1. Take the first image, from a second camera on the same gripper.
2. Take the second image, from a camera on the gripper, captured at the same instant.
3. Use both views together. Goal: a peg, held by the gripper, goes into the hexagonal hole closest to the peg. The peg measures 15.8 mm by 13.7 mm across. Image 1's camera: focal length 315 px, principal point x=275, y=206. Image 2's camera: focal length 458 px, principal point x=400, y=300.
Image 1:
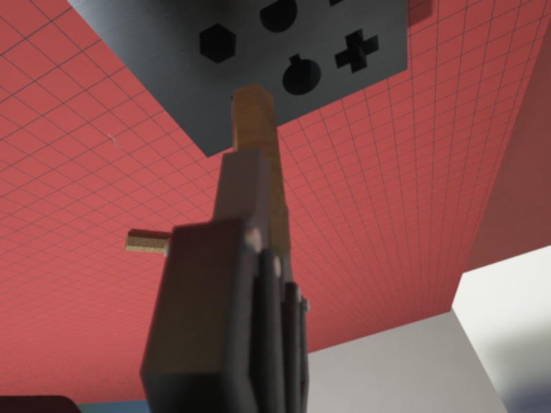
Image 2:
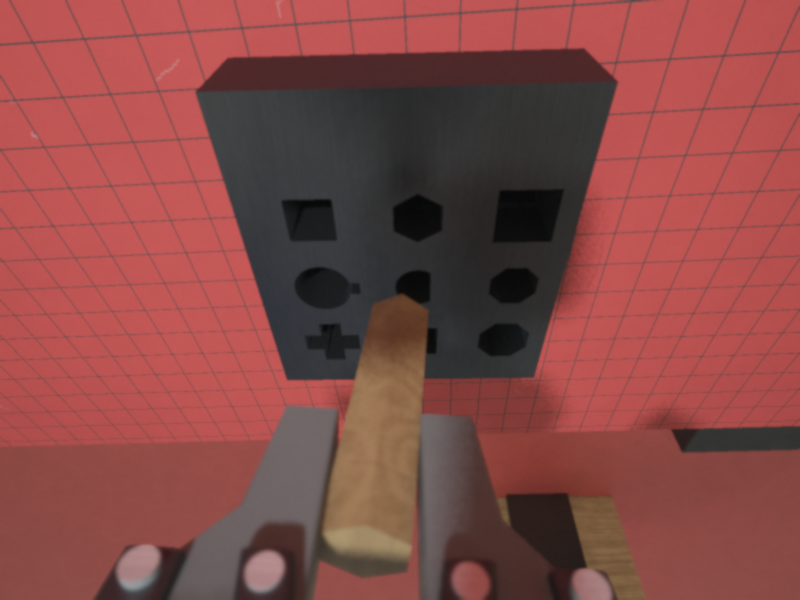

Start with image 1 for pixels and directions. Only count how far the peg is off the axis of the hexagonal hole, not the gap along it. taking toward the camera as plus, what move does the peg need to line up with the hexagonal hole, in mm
+3.4 mm

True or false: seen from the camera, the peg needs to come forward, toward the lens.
True

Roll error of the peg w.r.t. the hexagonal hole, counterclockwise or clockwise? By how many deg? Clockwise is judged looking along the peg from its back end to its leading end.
6° clockwise

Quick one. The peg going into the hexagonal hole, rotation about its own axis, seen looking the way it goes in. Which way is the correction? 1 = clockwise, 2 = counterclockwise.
2

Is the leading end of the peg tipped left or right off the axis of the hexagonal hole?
Right

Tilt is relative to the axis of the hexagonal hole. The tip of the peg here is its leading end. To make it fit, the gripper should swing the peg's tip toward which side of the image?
Left

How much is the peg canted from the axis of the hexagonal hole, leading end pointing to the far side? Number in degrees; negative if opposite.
-7

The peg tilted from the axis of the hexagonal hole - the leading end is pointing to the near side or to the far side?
Near side
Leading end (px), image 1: x=251, y=100
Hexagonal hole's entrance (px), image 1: x=217, y=44
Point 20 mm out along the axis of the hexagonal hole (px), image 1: x=223, y=72
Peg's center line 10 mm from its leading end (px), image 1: x=253, y=121
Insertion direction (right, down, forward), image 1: [-0.20, -0.81, 0.55]
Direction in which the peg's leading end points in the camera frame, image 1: [-0.09, -0.89, 0.45]
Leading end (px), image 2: x=399, y=319
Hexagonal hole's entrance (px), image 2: x=417, y=219
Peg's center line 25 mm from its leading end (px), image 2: x=388, y=391
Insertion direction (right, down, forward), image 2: [0.01, -0.68, 0.73]
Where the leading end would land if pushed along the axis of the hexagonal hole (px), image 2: x=400, y=237
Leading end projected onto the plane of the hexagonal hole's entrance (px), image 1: x=238, y=48
